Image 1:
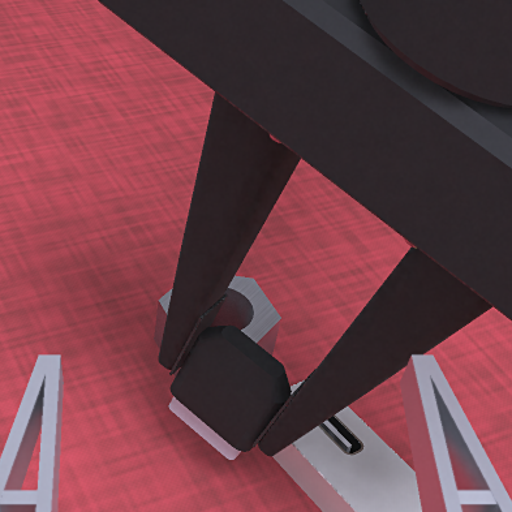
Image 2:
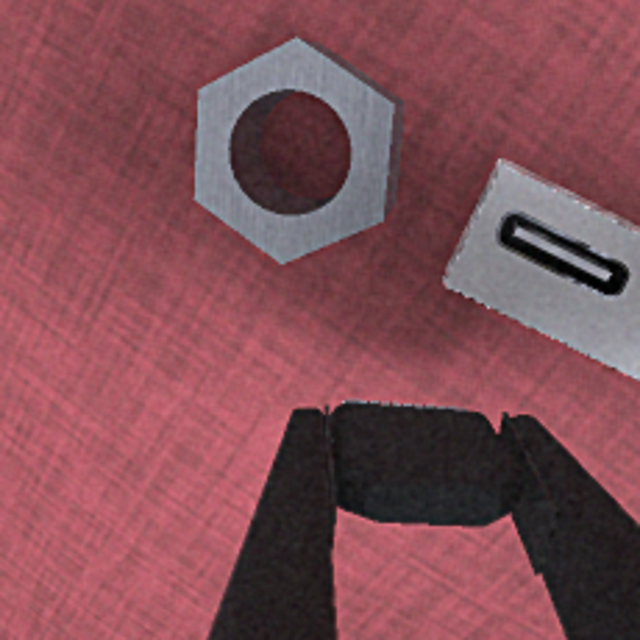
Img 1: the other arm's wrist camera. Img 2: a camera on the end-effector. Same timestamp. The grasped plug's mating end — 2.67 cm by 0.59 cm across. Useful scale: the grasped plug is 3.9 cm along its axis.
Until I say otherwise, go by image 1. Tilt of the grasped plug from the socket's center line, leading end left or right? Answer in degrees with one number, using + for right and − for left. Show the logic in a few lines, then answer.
Leading end at [203, 429]
30 mm back along its center line: [240, 370]
If it were straight, that would be at [215, 364]
The difference has a component of 25.2 px right
At about 3.45 px/mm, that's 25.2 / 3.45 = 7.3 mm
Its back end leans asin(7.3 / 30) = 14° that way, so its leading end points left
=> -14
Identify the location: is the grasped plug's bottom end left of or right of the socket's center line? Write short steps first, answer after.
Leading end at [203, 429], socket at [328, 422]
Gap along the axis ≈ 7.8 mm
Pushed straight in, it lands at [200, 445]
Its miss has a component of 117.9 px left
Scale that way ≈ 3.11 px/mm
Offset = 117.9 / 3.11 = 37.9 mm
=> left
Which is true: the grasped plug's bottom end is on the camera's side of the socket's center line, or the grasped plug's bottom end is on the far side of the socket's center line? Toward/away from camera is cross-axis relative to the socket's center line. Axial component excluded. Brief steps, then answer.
Image 1: leading end at [203, 429], socket at [328, 422]
Image 2: leading end at [405, 416], socket at [563, 255]
Let g be the gap along the axis, d the offset away from image 1's camera, and s the offset to the right in image 1
s ≈ -37.8 mm
In image 1 it looks -14.8 mm out along the axis: 0.67 g + 0.74 d + 0.07 s = -14.8
In image 2 it looks 16.2 mm out along the axis: 0.26 g - 0.94 d + 0.21 s = 16.2
Solving: g = 7.8 mm, d = -23.5 mm
=> camera's side
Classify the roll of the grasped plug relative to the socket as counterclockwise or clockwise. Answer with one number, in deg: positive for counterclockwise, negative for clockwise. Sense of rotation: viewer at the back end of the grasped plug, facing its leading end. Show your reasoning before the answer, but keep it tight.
Across its leading end, its midline runs from [171, 402] to [236, 457]
Matched to the socket, that would run from [180, 397] to [227, 463]
So it's rolled about 18° counterclockwise
=> +18
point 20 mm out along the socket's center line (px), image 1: [342, 382]
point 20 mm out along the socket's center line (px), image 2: [576, 283]
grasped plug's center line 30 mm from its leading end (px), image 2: [425, 480]
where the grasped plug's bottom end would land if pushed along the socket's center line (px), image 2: [409, 400]
